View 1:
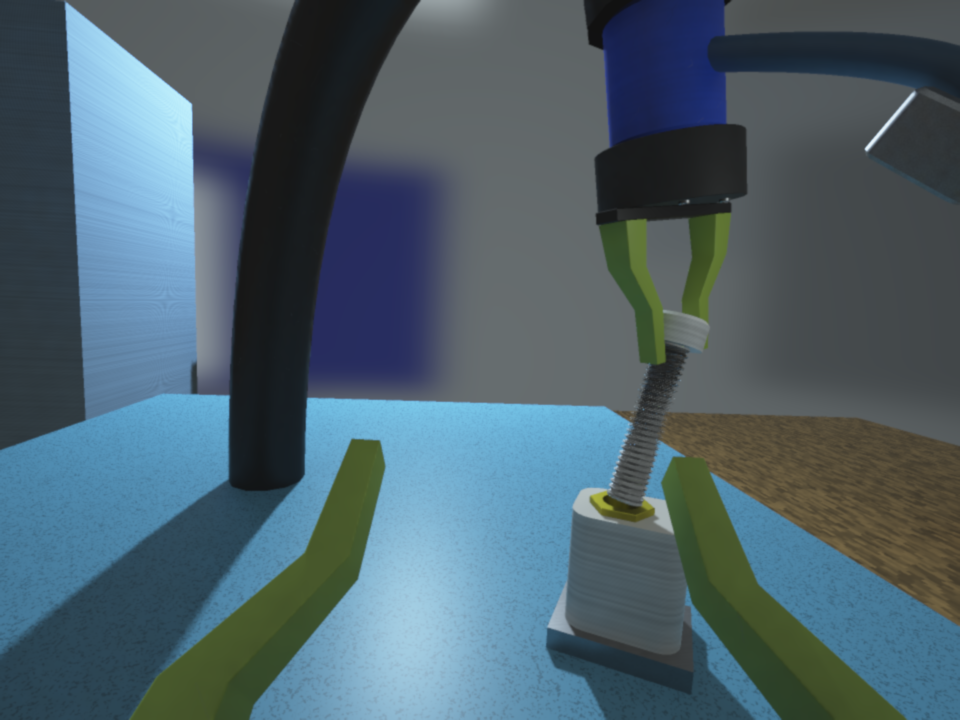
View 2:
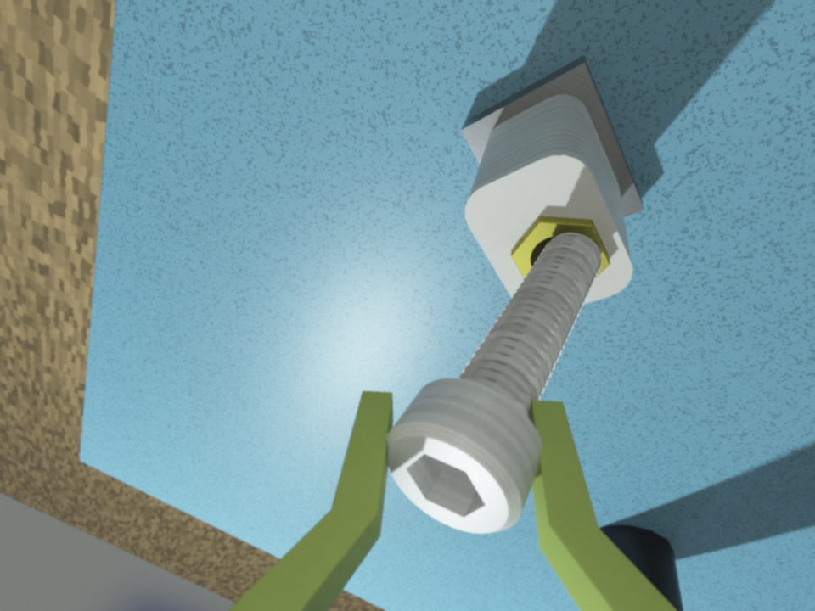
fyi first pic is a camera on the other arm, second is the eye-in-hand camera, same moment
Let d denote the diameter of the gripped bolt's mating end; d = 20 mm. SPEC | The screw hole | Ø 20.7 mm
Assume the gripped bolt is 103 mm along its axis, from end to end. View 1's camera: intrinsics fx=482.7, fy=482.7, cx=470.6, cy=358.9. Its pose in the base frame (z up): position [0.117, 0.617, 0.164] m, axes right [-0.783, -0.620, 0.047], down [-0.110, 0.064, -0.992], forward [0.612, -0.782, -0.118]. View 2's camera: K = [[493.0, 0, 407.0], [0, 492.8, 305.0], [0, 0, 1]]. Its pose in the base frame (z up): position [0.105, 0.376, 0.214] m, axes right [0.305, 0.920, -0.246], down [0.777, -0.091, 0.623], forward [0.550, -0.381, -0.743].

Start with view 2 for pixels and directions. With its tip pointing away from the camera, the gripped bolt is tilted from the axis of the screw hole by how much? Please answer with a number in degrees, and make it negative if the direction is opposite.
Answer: 6
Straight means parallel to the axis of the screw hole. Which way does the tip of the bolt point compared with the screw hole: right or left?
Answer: Right
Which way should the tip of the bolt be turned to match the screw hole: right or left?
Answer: Left
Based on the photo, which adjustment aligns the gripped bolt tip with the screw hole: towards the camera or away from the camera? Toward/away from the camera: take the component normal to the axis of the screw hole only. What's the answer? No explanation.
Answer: Away
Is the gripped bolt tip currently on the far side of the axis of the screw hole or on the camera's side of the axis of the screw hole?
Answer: Camera's side
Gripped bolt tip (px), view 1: (624, 499)
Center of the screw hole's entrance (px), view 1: (621, 501)
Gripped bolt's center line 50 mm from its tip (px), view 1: (651, 411)
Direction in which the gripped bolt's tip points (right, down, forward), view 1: [-0.29, 0.96, 0.02]
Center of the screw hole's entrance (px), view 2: (559, 260)
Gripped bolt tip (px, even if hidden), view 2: (572, 257)
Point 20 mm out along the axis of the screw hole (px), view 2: (558, 293)
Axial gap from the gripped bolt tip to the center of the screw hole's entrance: 4 mm
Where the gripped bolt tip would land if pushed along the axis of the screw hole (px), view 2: (572, 251)
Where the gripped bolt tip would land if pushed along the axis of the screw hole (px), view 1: (623, 505)
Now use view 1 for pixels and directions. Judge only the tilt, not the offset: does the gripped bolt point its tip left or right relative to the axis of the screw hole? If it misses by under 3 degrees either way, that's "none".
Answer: Left
